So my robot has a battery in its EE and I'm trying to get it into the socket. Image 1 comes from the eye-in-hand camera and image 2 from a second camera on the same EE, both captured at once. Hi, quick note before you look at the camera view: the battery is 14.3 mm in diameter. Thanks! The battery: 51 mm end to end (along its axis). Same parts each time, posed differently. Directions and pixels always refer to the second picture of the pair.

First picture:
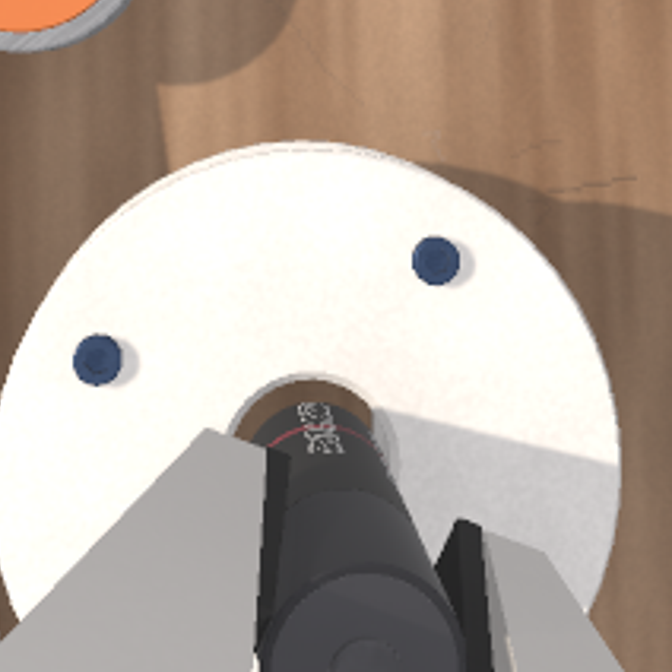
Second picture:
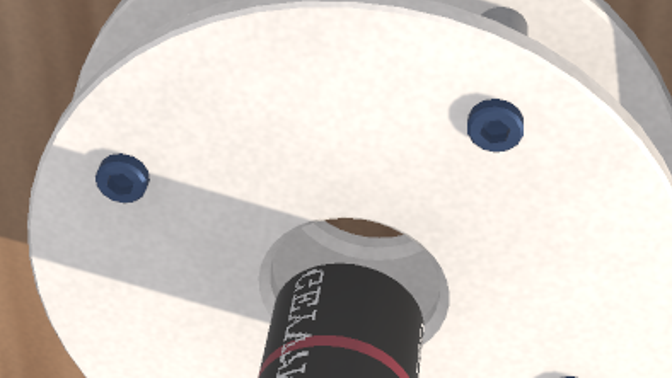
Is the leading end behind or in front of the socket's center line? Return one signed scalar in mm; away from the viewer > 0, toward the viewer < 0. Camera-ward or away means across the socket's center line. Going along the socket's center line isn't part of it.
0.0
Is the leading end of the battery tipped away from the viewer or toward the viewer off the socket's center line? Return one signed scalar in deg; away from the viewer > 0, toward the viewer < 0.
0
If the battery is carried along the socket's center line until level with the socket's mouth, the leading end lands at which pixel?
(353, 291)
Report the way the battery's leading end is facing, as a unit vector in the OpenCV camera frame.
[0.15, -0.51, 0.85]

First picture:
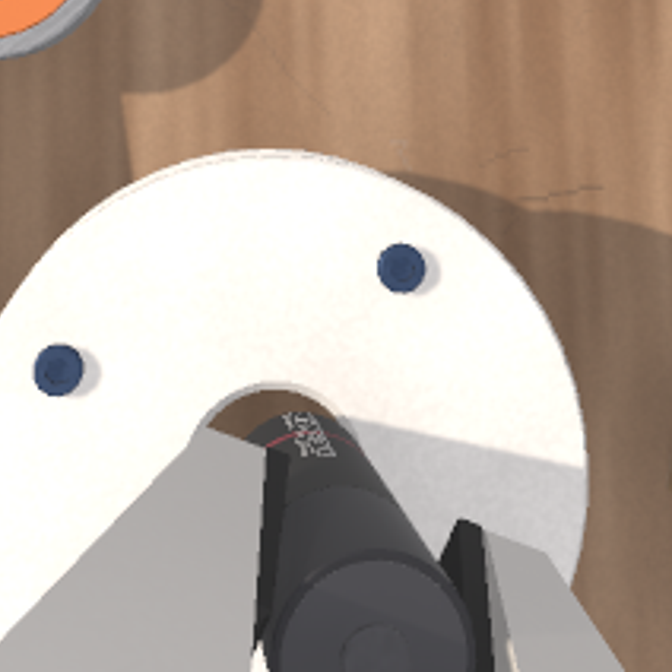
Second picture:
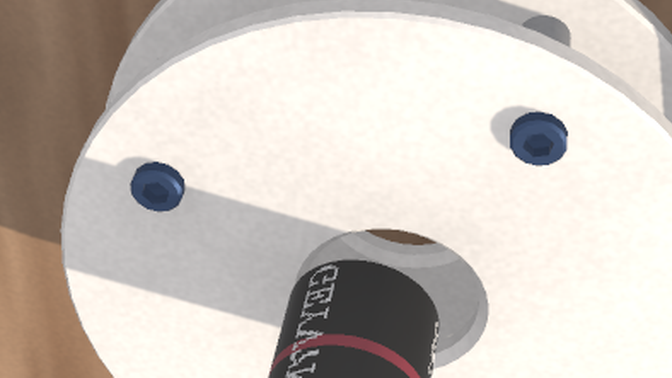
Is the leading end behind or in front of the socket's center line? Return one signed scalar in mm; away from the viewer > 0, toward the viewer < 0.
-0.2
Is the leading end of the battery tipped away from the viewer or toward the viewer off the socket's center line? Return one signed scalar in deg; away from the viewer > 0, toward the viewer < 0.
-1
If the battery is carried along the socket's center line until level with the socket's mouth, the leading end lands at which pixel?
(366, 296)
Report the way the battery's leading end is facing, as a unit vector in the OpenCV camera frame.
[0.19, -0.53, 0.82]

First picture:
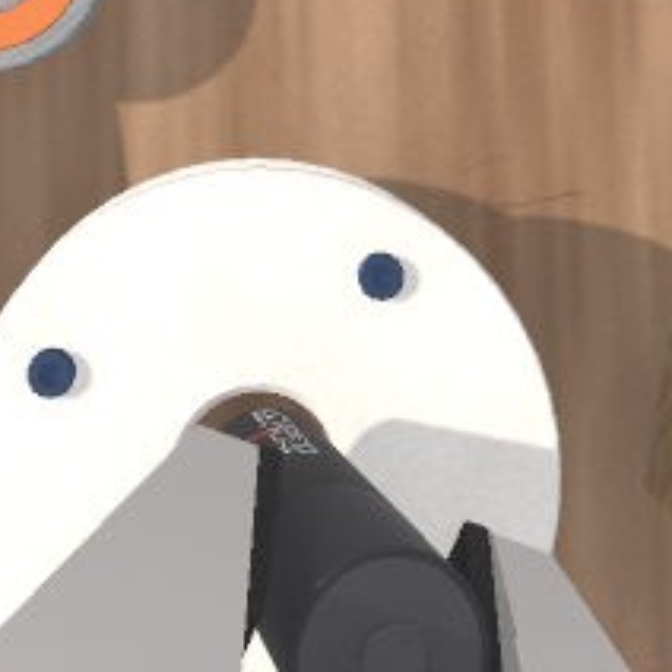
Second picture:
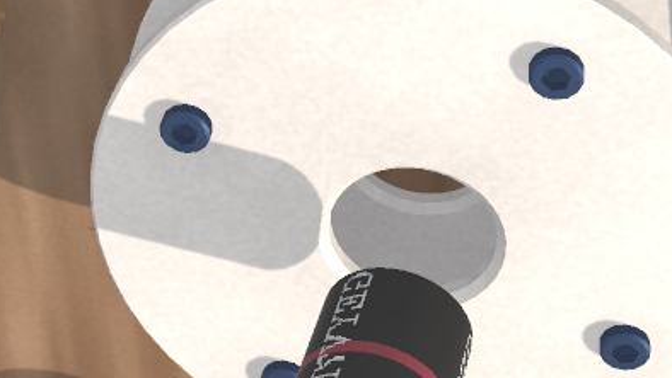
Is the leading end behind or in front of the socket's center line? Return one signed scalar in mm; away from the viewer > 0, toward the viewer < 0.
1.8
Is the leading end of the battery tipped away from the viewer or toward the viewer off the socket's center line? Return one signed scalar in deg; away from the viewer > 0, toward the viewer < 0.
-2
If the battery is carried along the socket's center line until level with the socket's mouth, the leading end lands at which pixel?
(407, 254)
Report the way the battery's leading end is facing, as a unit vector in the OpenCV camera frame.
[0.28, -0.52, 0.81]

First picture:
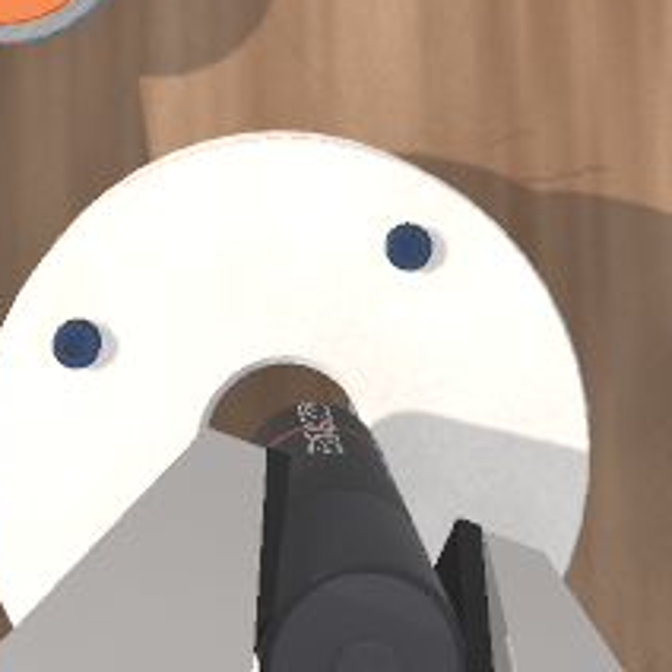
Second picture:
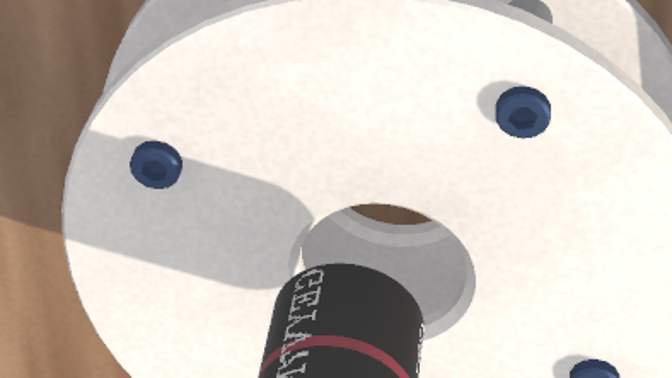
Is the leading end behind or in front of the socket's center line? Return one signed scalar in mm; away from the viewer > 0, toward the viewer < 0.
-0.7
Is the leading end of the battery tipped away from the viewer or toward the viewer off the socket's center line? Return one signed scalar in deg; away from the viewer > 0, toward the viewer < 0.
0
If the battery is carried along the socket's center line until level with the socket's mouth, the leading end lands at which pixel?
(357, 266)
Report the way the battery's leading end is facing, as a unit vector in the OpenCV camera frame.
[0.15, -0.51, 0.85]

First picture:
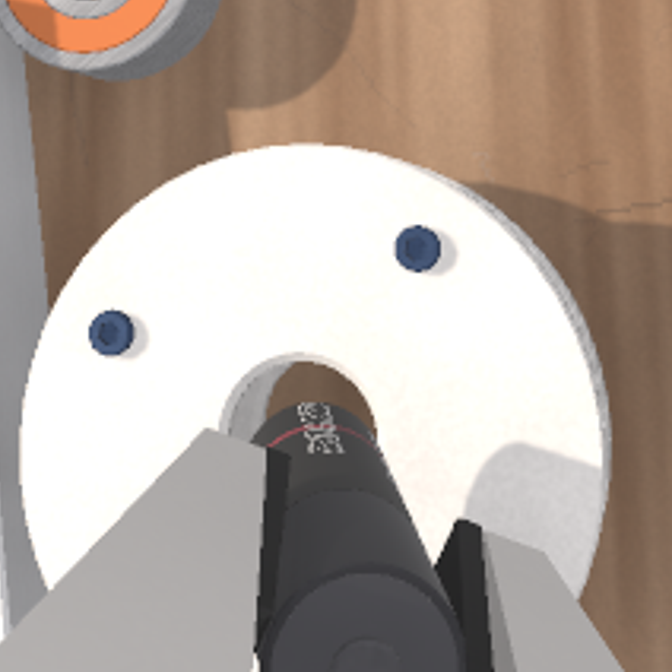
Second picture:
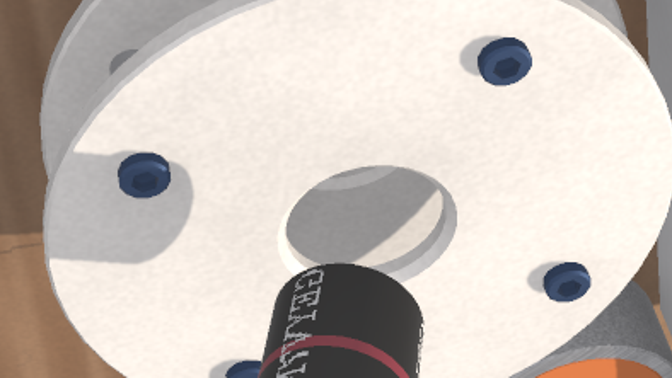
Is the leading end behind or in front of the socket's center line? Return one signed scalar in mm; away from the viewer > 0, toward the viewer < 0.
-2.2
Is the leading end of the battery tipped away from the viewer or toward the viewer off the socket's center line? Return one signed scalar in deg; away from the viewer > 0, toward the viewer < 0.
9
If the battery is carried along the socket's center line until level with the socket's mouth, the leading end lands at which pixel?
(328, 225)
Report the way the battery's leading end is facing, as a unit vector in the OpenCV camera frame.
[0.15, -0.51, 0.85]

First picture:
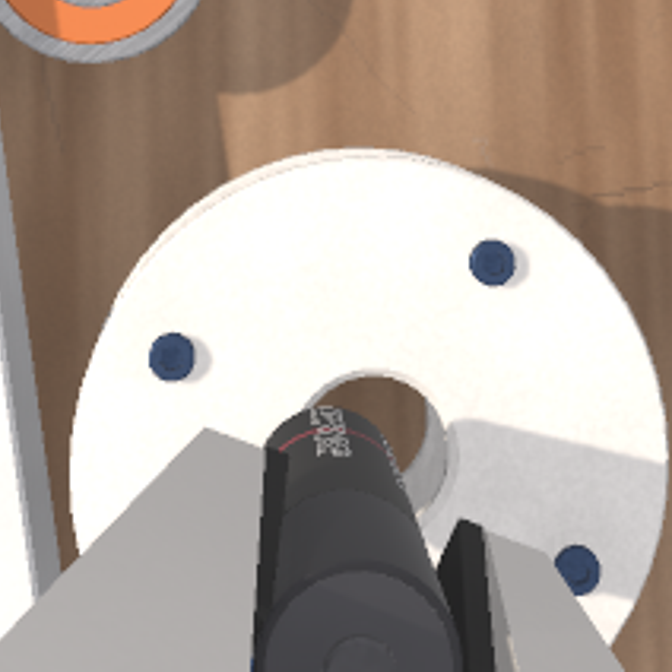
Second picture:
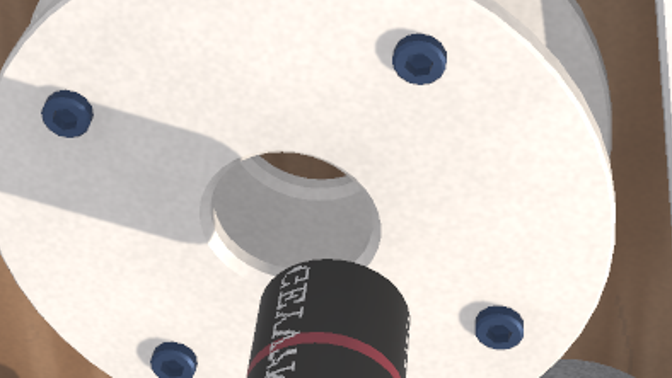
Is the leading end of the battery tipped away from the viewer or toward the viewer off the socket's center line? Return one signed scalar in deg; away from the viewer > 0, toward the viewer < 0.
0
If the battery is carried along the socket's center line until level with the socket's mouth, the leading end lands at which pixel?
(348, 234)
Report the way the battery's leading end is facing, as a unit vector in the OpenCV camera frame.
[0.12, -0.52, 0.85]
